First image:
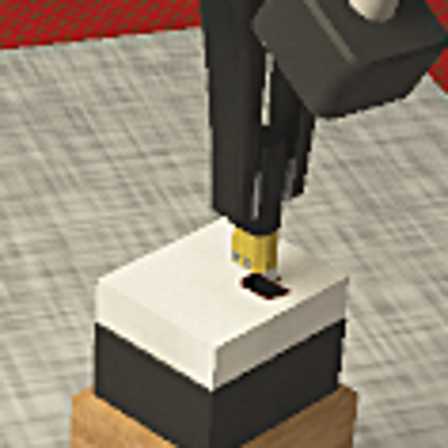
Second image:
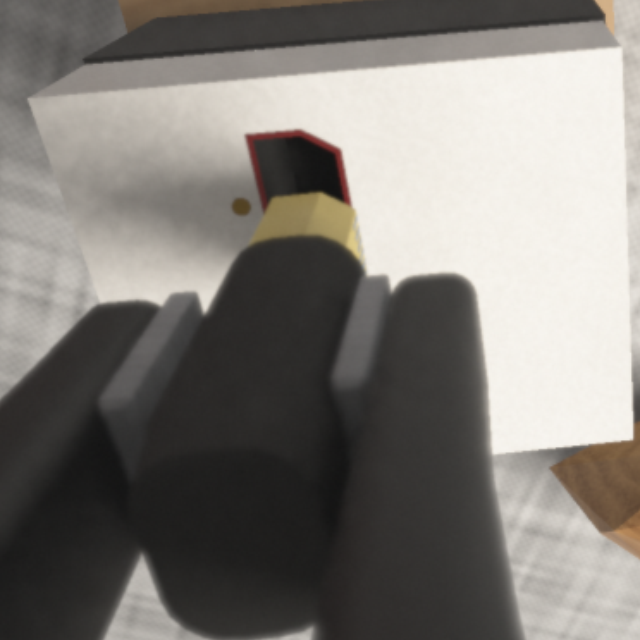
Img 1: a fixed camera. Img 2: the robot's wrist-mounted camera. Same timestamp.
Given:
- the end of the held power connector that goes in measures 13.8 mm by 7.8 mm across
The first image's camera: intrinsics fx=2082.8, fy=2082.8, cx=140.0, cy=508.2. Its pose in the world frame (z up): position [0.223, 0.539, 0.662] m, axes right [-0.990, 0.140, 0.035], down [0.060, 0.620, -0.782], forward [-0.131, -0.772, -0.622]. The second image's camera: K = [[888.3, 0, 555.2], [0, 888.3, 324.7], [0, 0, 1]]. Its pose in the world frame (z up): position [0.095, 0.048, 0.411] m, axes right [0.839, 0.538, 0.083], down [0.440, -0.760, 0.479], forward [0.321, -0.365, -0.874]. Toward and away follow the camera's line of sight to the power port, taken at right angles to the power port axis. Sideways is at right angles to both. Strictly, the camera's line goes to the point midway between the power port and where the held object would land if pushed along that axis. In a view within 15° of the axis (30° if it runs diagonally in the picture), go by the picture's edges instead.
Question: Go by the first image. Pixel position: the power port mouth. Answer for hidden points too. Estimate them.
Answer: (263, 286)
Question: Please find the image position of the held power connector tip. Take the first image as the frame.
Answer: (250, 262)
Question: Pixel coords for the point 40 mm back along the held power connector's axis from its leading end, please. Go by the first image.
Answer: (259, 148)
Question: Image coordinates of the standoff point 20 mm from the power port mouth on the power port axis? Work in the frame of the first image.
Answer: (267, 230)
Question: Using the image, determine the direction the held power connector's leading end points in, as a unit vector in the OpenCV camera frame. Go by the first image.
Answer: [-0.03, 0.76, 0.65]
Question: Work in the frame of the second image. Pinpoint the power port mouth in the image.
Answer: (305, 200)
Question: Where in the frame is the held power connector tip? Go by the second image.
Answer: (326, 256)
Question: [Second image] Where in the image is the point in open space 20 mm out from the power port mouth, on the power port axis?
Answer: (269, 279)
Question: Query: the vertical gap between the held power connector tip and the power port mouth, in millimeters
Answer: 8.3 mm
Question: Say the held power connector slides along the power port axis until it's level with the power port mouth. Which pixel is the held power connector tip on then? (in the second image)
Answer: (336, 225)
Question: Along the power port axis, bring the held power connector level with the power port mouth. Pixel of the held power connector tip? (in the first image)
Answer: (249, 285)
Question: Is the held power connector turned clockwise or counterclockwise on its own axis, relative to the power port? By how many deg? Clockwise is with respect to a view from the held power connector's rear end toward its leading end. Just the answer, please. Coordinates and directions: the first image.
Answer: 0 degrees
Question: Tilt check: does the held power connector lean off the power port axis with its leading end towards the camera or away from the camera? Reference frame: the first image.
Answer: Away
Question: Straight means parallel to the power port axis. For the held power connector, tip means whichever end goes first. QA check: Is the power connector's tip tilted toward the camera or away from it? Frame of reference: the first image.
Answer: The tip is tilted 2° away from the camera.
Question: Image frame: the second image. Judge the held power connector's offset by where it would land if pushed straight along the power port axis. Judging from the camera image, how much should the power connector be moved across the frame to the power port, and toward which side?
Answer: 4.0 mm toward the left
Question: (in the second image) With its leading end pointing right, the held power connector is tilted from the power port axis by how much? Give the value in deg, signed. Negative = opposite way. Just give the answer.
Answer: -1
